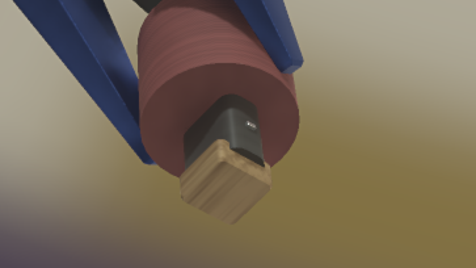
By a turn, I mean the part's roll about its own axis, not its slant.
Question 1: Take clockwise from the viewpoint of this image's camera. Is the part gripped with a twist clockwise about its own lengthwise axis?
no

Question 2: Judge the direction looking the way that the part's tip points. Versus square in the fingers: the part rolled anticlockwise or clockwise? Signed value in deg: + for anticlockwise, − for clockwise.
-11
